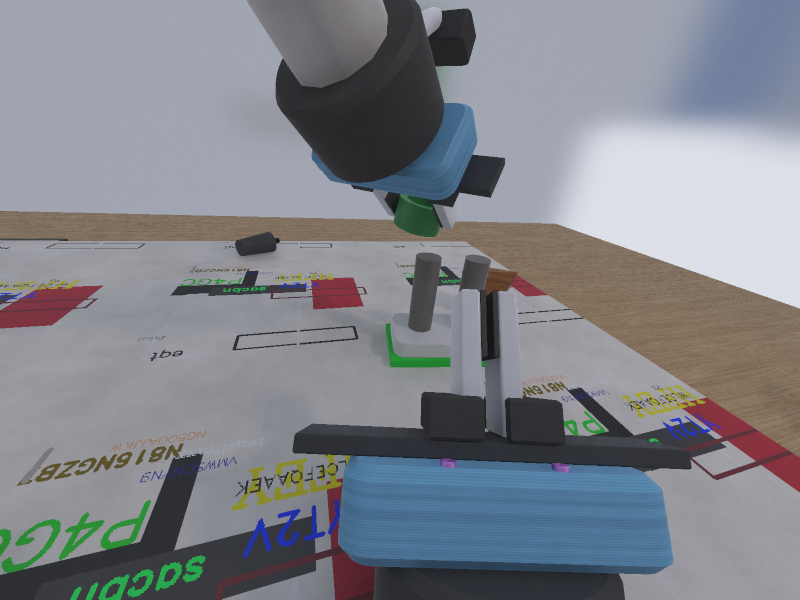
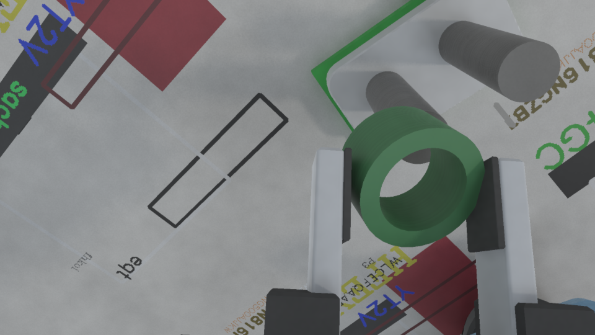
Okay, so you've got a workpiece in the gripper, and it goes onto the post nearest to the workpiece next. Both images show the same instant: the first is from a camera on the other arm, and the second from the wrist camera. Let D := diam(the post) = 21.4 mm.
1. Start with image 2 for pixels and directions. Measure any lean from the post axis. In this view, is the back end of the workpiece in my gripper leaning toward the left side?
No
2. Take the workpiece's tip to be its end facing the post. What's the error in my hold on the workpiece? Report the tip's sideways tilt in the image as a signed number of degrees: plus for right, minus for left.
-11°
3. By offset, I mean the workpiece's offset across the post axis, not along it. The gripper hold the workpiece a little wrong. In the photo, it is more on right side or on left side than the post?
Left side
